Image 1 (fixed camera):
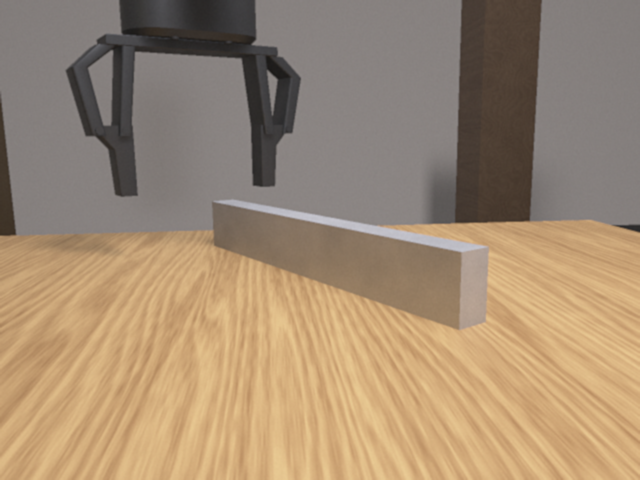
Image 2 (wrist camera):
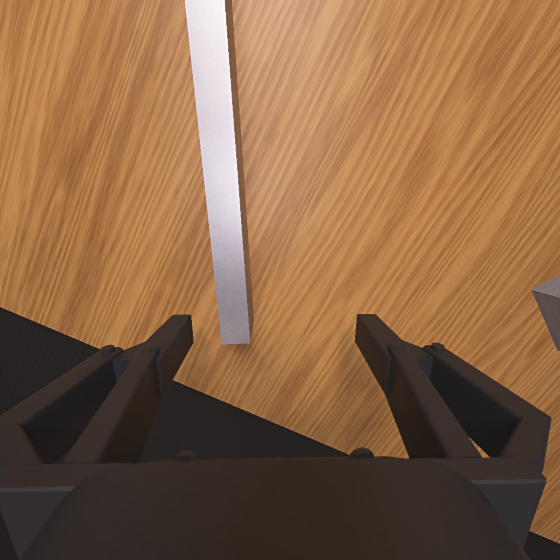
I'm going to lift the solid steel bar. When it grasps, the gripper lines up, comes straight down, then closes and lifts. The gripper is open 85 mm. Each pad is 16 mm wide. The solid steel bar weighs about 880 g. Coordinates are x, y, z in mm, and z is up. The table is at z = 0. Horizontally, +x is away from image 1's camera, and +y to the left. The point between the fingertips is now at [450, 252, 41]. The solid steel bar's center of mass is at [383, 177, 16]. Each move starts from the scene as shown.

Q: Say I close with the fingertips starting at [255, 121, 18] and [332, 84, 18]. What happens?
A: It slips out as the fingers close.

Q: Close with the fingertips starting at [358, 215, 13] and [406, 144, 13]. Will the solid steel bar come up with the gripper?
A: Yes

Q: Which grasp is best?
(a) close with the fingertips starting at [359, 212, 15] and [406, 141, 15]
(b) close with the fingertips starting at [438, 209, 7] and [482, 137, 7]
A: (a)

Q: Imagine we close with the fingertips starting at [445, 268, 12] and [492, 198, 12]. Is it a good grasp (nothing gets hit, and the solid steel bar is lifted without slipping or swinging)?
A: No
